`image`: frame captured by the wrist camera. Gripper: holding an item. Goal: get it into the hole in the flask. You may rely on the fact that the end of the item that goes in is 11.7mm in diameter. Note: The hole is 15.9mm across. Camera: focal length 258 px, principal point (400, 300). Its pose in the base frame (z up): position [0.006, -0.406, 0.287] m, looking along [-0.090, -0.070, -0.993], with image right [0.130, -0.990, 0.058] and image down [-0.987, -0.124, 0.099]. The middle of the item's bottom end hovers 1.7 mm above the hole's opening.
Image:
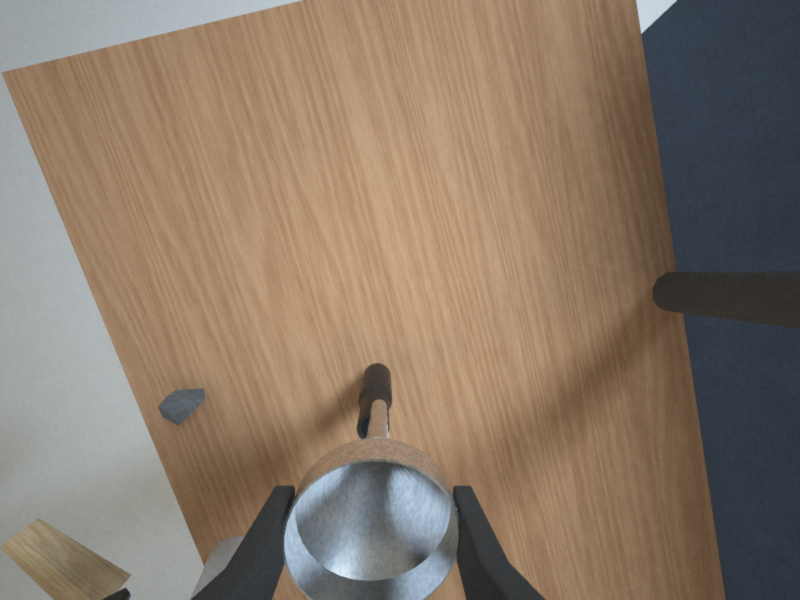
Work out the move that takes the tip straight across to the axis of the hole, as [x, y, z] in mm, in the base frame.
[-15.9, 1.9, 0.0]

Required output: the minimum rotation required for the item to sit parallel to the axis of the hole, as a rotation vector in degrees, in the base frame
[0, 0, 0]

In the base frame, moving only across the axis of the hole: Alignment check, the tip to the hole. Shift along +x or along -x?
-x

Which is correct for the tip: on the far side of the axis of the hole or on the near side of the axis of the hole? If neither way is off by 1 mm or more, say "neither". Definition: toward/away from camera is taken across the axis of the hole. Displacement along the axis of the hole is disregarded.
Near side

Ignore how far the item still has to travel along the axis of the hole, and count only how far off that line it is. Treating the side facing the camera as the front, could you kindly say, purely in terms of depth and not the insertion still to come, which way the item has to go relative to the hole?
Toward the back

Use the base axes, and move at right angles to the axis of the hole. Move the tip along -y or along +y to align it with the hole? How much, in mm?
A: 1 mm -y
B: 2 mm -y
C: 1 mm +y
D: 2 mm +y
D

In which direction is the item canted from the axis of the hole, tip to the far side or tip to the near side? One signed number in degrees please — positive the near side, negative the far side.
0

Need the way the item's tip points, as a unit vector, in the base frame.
[0.01, 0.00, -1.00]

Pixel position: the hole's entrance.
(373, 428)

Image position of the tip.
(379, 406)

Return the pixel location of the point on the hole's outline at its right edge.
(385, 428)

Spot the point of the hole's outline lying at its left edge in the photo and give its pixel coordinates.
(360, 427)

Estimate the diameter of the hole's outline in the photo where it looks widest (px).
25 px

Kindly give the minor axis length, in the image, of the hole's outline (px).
23 px

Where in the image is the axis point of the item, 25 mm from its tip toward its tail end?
(378, 430)

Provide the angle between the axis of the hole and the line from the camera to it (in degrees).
32°

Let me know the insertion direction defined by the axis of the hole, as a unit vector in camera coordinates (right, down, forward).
[-0.06, -0.10, 0.99]

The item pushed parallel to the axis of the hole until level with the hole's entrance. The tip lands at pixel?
(379, 405)
